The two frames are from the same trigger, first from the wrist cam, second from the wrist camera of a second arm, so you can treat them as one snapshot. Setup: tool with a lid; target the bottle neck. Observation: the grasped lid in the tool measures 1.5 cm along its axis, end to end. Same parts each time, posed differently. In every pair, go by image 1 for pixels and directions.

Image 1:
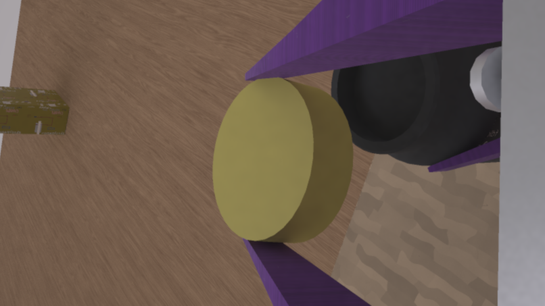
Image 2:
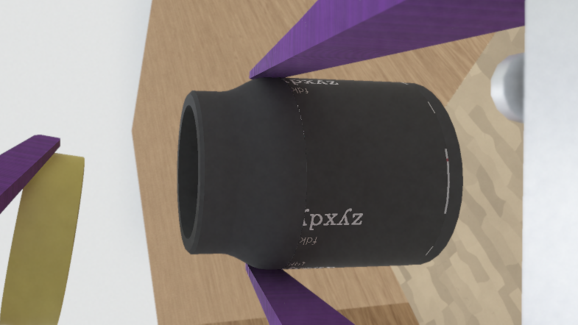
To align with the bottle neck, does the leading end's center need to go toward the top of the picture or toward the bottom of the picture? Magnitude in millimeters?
up, 25.4 mm
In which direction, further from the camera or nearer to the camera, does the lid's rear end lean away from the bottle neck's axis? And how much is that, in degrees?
nearer, 1°

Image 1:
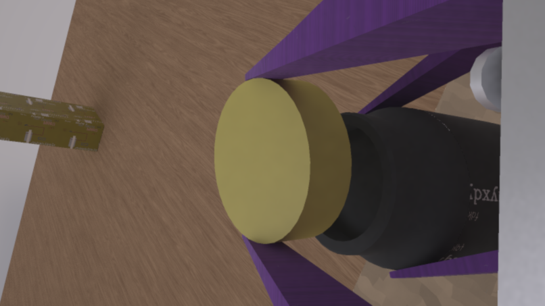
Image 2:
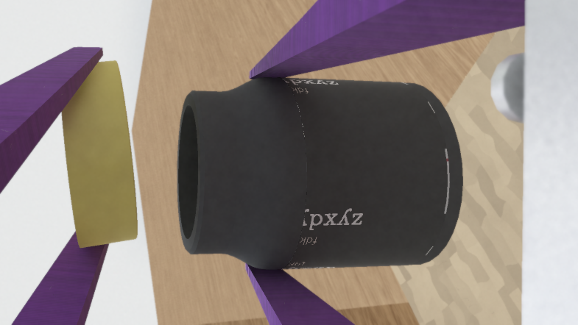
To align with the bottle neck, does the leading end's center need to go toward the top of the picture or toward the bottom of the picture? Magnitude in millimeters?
down, 6.0 mm
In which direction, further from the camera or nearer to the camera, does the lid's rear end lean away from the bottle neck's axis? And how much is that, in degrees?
nearer, 4°

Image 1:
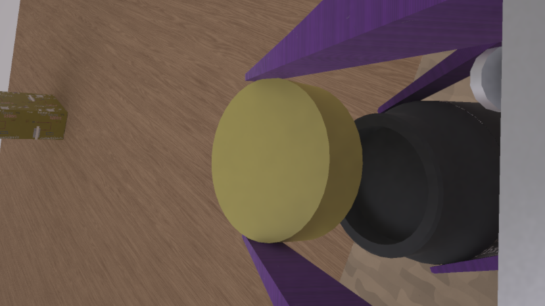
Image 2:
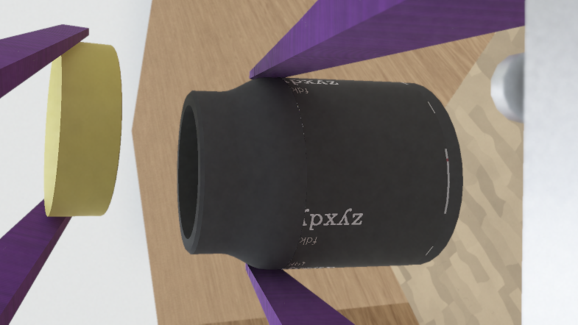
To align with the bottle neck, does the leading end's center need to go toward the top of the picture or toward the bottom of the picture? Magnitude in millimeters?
down, 8.9 mm
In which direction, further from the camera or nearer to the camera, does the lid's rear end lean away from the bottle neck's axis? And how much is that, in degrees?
nearer, 9°
